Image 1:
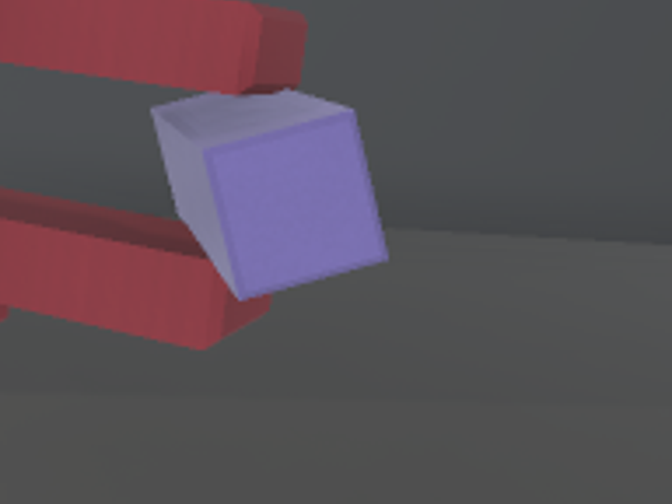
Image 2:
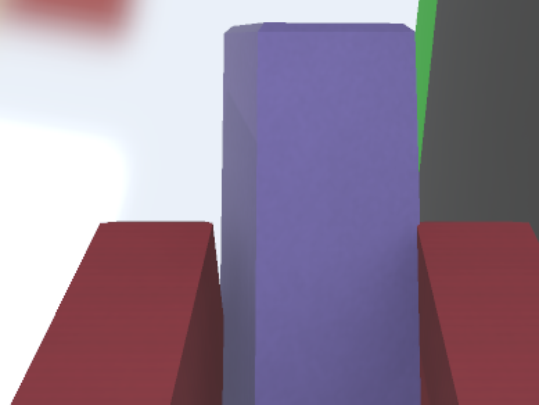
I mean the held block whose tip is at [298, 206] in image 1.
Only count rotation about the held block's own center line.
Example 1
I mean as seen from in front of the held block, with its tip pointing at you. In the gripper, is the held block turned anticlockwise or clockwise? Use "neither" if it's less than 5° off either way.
Anticlockwise

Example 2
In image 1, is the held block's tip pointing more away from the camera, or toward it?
Toward

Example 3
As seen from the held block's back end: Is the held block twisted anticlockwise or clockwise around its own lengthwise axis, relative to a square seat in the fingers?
Clockwise

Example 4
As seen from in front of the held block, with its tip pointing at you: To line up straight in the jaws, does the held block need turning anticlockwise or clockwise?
Clockwise
